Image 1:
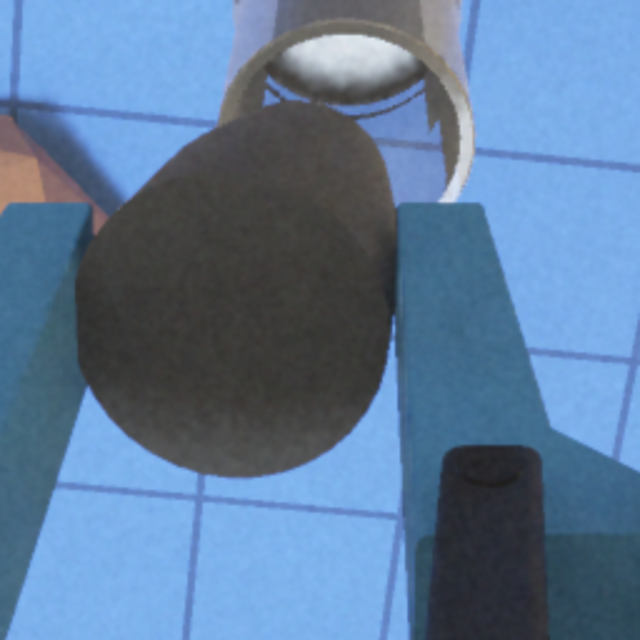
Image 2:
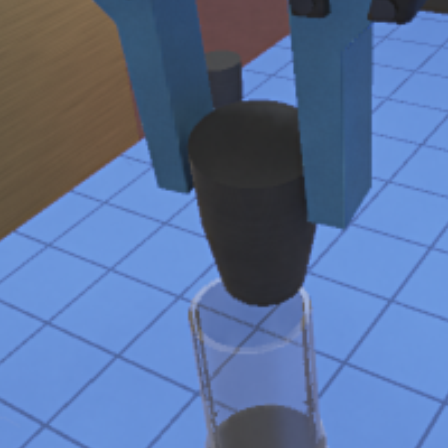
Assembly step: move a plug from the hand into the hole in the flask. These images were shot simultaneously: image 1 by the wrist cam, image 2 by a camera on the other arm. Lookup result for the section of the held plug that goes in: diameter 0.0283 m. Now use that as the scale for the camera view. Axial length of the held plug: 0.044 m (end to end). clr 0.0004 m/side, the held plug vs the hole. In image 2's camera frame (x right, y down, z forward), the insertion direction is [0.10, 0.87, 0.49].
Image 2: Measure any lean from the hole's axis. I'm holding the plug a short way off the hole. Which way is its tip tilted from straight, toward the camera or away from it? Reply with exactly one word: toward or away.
away
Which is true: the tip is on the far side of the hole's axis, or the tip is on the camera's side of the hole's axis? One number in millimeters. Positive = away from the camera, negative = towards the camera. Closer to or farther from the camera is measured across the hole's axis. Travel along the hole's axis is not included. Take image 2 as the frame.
-2.9
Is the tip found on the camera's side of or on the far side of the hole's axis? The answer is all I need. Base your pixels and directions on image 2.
Camera's side
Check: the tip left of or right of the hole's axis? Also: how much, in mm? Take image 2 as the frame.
4.6 mm right
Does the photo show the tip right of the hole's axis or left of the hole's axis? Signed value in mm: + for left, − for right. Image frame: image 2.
-4.6
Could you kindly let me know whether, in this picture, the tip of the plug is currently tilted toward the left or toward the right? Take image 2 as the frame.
The tip is tilted toward the left.
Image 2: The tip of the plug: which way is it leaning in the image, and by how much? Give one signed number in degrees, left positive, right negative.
2°
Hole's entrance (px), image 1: x=345, y=142
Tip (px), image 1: x=299, y=188
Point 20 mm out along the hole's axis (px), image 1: x=345, y=213
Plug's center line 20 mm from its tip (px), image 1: x=271, y=243
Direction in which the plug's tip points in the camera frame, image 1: [0.12, -0.19, 0.97]
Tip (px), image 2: x=263, y=272
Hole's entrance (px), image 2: x=249, y=308
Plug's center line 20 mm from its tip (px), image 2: x=259, y=217
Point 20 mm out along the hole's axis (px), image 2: x=242, y=247
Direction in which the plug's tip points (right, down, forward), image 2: [0.06, 0.76, 0.64]
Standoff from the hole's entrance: 13.7 mm
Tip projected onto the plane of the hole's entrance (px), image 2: x=267, y=313
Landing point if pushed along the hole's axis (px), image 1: x=303, y=141
